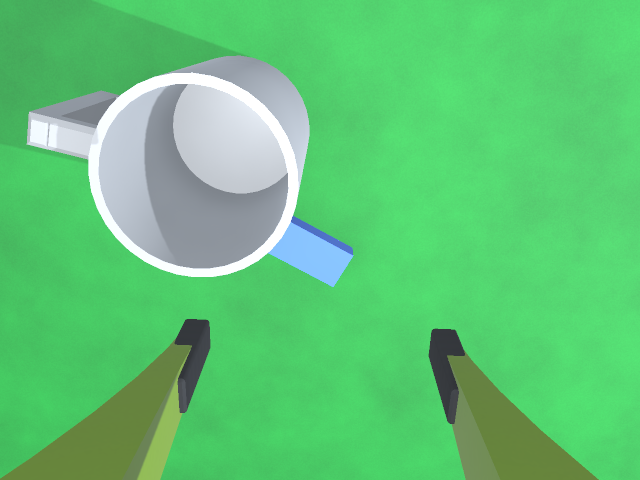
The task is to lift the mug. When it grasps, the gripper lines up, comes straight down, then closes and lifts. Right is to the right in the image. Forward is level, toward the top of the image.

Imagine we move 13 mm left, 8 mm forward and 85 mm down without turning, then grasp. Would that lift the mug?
Yes

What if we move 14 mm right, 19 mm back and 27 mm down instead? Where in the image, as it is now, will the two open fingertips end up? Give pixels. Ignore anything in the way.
[286, 344] and [461, 351]

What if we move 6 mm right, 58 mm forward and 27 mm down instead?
[243, 48] and [455, 55]

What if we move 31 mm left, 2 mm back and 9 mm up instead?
[51, 364] and [284, 373]
